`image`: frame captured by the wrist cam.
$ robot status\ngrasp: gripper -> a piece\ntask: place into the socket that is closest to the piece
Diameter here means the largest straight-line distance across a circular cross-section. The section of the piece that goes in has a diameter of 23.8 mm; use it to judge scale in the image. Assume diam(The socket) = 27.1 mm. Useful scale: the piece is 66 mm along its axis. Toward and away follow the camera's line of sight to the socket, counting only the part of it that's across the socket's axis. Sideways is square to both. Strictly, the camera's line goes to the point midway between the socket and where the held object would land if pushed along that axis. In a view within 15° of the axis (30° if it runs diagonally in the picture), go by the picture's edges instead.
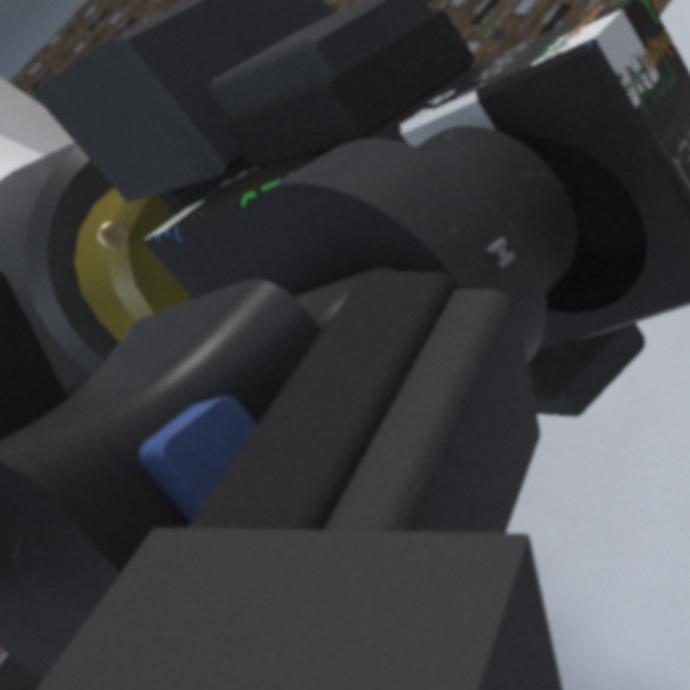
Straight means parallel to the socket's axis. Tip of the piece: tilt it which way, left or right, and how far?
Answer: 8° to the left

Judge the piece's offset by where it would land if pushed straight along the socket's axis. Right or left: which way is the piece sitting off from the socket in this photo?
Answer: left
